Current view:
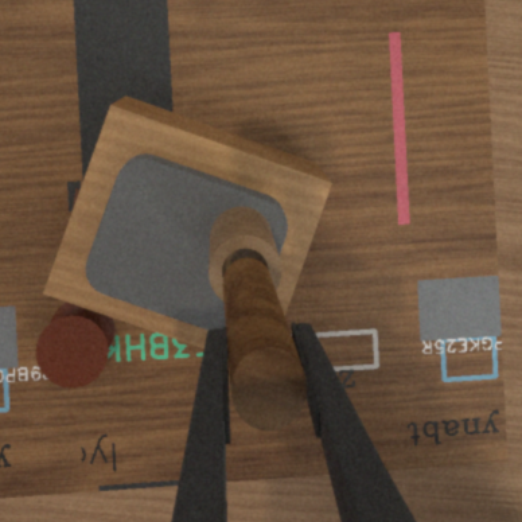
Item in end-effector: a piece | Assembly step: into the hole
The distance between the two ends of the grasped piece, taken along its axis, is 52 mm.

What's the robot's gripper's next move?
Tilt the piece's back end 2 degrees to the left and 7 degrees away from the viewer, pivoting on its tip. Shift the piece 1.4 mm away from the viewer. Then push it straight in.

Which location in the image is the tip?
(247, 284)

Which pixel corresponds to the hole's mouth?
(245, 271)

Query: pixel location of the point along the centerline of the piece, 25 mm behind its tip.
(255, 323)

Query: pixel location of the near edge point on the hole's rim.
(242, 248)

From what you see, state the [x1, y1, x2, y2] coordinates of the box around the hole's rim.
[221, 248, 268, 295]

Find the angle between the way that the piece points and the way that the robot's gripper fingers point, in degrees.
7

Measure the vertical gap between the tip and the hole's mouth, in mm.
10.3

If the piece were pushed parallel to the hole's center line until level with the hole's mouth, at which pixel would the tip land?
(245, 268)
